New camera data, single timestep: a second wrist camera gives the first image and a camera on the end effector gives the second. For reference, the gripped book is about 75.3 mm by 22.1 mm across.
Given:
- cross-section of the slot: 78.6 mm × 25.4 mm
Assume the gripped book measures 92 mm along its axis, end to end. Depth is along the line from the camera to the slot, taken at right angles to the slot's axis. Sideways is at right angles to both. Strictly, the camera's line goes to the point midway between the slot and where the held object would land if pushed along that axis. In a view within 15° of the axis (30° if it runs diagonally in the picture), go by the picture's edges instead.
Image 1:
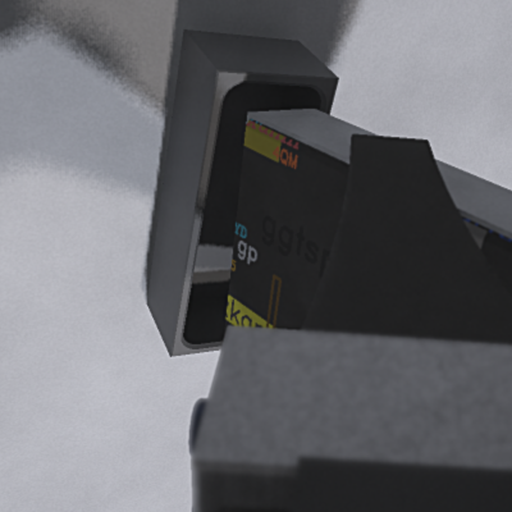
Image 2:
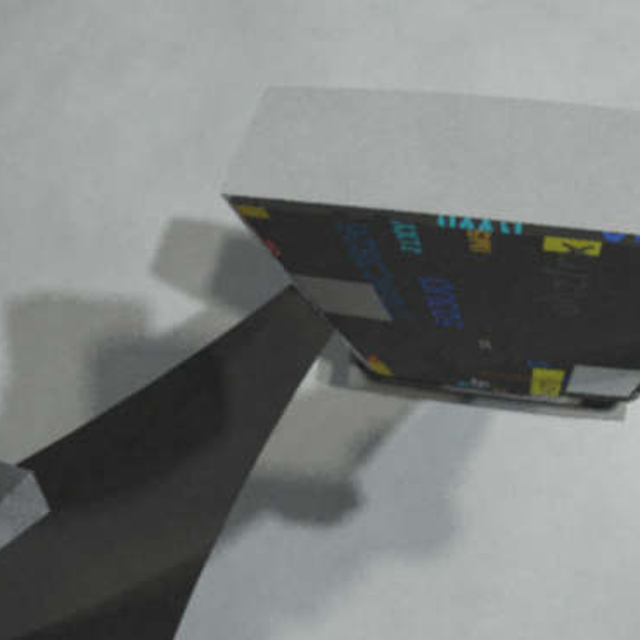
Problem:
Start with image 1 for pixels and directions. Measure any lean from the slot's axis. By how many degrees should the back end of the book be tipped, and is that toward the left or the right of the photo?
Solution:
17°, toward the left.
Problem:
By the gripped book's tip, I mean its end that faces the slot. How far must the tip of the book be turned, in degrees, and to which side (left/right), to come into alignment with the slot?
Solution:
17 degrees, right
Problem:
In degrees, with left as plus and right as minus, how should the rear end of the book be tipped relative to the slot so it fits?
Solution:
+17°
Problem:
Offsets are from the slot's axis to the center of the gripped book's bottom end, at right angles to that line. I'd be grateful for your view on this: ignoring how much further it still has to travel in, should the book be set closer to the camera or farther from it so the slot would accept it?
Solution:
closer
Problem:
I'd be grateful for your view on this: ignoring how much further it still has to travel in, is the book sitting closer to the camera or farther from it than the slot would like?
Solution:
farther
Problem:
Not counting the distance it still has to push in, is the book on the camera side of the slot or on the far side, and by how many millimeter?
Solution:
On the far side, 2.7 mm.
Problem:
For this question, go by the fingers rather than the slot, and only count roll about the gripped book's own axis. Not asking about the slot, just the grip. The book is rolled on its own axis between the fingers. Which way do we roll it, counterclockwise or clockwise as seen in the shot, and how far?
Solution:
Counterclockwise, 7°
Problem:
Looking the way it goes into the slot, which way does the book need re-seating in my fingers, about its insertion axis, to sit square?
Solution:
Counterclockwise
